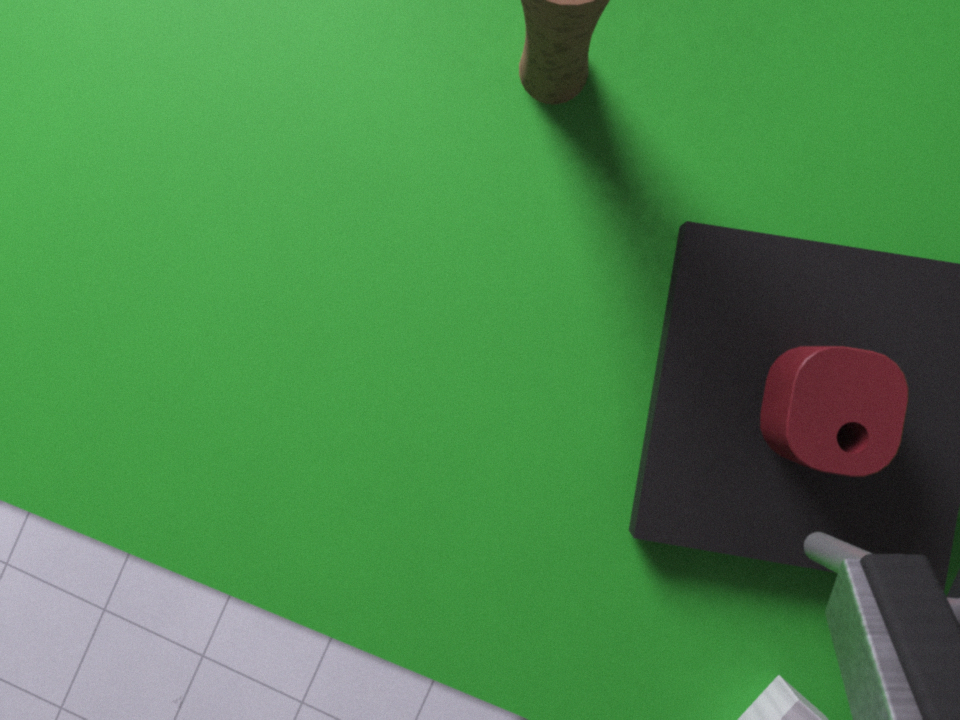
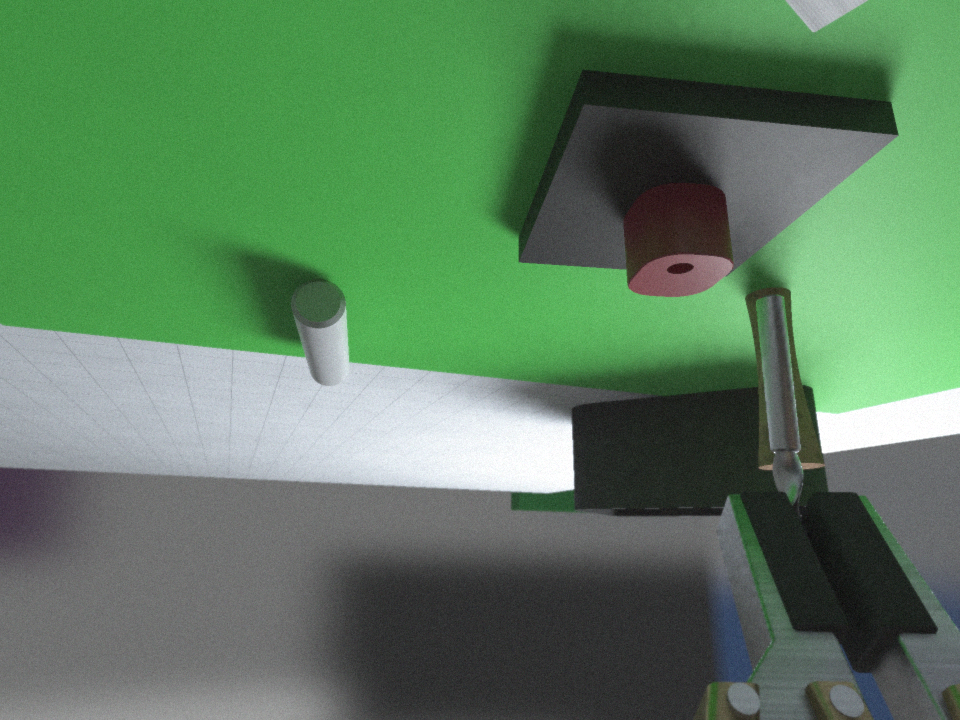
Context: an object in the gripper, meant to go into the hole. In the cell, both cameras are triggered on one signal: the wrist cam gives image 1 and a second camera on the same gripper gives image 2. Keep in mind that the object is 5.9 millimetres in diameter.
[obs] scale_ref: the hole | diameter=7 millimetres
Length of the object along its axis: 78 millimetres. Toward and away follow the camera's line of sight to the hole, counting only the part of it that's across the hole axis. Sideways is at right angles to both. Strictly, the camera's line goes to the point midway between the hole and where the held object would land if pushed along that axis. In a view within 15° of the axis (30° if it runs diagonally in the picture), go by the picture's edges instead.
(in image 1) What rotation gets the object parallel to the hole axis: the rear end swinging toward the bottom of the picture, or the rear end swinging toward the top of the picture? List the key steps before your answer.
Leading end at (817, 546)
50 mm back along its center line: (937, 603)
If it were straight, that would be at (936, 624)
The difference has a component of 20.0 px toward the top of the picture
At about 6.94 px/mm, that's 20.0 / 6.94 = 2.9 mm
Its rear end leans asin(2.9 / 50) = 3° that way, so its leading end points toward the bottom of the picture
Final answer: Down
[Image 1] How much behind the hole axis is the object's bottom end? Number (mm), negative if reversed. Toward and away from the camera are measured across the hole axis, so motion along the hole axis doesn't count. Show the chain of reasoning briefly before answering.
Image 1: leading end at (817, 546), hole at (852, 437)
Image 2: leading end at (769, 297), hole at (680, 268)
Let g be the gap along the axis, d the offset away from image 1's camera, and s the offset downward in image 1
s ≈ 23.8 mm
In image 1 it looks -0.8 mm out along the axis: 0.36 g + 0.92 d - 0.15 s = -0.8
In image 2 it looks 9.2 mm out along the axis: 0.91 g - 0.27 d - 0.31 s = 9.2
Solving: g = 17.1 mm, d = -3.7 mm
Final answer: -3.7
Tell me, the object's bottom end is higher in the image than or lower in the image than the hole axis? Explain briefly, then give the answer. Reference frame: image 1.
Leading end at (817, 546), hole at (852, 437)
Gap along the axis ≈ 17.1 mm
Pushed straight in, it lands at (790, 528)
Its miss has a component of 108.3 px toward the bottom of the picture
Scale that way ≈ 4.55 px/mm
Offset = 108.3 / 4.55 = 23.8 mm
Final answer: Lower
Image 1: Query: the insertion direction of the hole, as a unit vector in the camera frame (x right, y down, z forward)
[0.04, -0.02, 1.00]
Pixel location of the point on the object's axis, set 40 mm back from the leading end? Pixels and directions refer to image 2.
(788, 475)
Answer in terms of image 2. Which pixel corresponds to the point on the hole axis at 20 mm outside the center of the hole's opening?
(686, 338)
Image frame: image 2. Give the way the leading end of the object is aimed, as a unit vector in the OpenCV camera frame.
[0.01, -0.97, 0.23]
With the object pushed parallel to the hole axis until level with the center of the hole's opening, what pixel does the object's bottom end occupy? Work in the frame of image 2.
(760, 231)
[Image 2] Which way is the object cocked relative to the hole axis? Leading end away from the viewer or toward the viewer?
Toward
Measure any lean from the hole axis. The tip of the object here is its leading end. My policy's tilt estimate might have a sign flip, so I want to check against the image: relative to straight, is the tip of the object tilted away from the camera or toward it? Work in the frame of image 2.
The tip is tilted toward the camera.
